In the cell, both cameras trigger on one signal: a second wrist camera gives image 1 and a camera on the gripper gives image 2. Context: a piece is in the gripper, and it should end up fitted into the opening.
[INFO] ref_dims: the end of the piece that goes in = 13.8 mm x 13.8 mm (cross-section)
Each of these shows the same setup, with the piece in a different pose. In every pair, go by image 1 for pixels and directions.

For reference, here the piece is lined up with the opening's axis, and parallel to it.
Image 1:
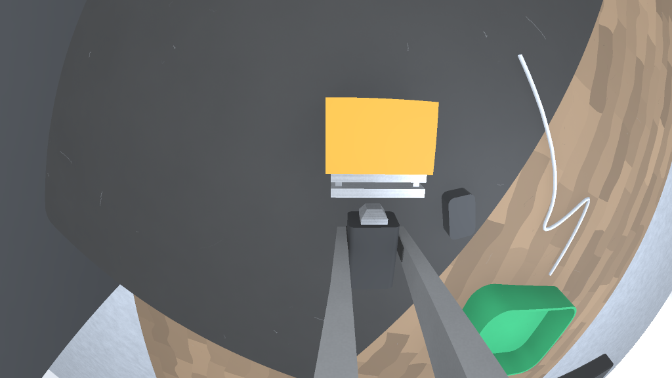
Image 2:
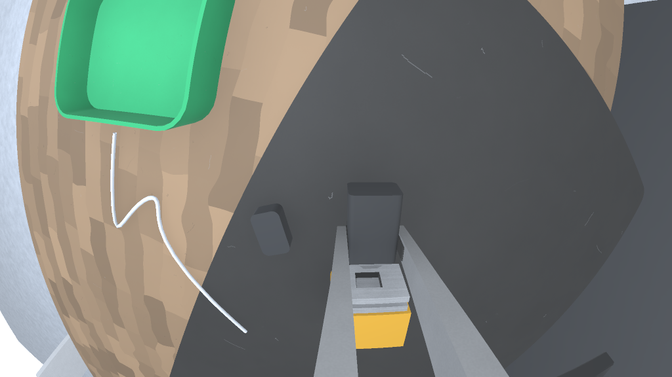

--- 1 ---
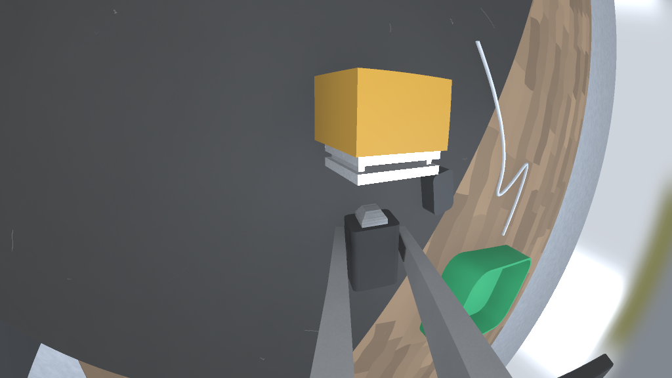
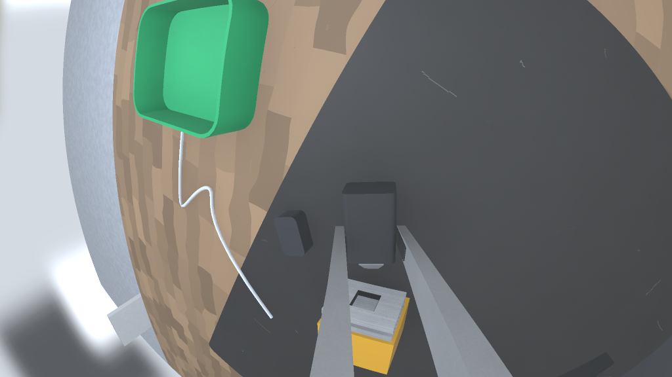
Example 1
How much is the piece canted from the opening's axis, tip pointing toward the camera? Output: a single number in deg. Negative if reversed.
3
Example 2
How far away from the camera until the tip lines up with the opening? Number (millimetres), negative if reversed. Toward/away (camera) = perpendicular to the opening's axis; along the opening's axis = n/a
-5.8

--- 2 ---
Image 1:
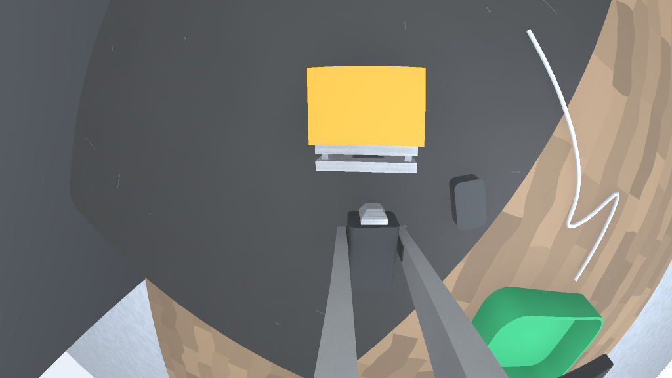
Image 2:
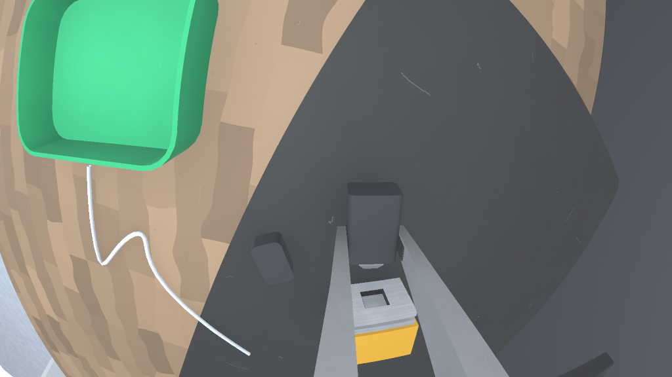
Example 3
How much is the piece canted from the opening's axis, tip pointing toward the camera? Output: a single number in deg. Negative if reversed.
2
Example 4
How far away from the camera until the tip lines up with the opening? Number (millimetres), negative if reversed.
-4.9
